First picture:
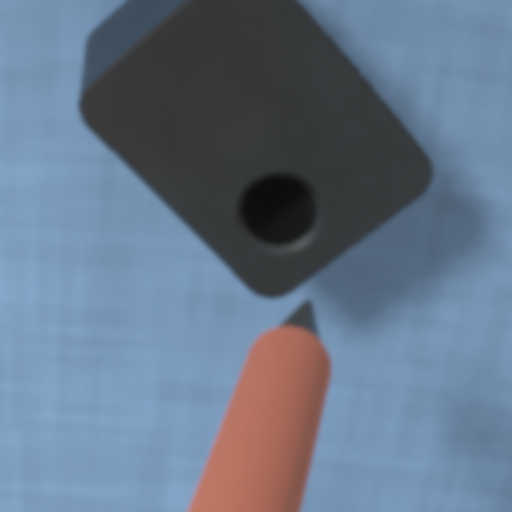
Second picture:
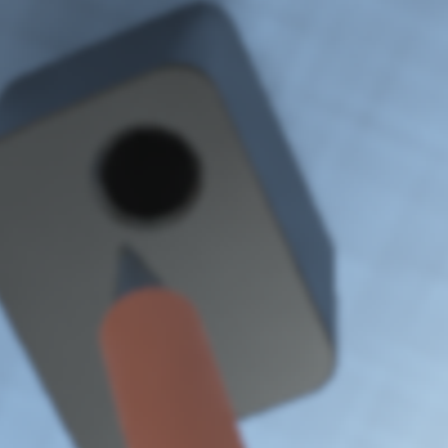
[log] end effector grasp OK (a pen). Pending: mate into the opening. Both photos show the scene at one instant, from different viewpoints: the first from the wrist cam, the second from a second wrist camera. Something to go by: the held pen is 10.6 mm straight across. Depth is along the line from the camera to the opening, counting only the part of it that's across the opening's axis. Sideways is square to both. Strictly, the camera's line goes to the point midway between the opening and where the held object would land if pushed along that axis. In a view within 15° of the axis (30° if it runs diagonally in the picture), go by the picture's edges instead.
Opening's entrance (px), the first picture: (280, 213)
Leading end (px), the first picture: (308, 302)
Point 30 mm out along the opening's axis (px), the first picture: (305, 286)
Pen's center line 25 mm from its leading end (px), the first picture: (286, 374)
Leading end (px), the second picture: (124, 246)
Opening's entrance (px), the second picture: (146, 177)
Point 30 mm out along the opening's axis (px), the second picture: (124, 245)
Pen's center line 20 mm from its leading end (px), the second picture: (148, 324)
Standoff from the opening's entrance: 33 mm
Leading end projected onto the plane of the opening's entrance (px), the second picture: (149, 170)
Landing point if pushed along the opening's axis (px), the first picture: (279, 219)
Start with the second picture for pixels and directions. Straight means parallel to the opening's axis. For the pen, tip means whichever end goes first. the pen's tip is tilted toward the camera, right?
yes
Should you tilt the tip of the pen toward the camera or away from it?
away
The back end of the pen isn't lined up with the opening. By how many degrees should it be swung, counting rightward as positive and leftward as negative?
-14.0°
